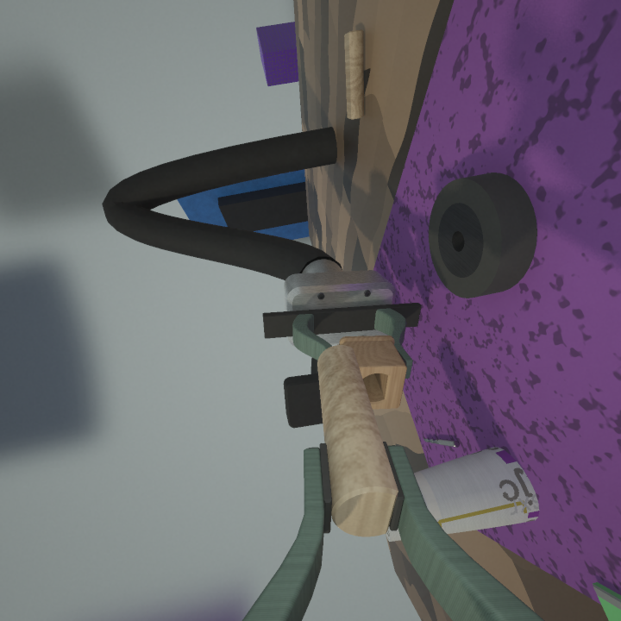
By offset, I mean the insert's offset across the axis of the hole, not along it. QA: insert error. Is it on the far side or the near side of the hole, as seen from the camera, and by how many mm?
Near side, 30.2 mm
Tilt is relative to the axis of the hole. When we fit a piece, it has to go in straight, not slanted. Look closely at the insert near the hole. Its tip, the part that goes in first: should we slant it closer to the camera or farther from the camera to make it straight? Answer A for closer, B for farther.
A
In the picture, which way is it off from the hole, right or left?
left
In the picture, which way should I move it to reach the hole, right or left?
right
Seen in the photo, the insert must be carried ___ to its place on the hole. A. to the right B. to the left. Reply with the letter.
A
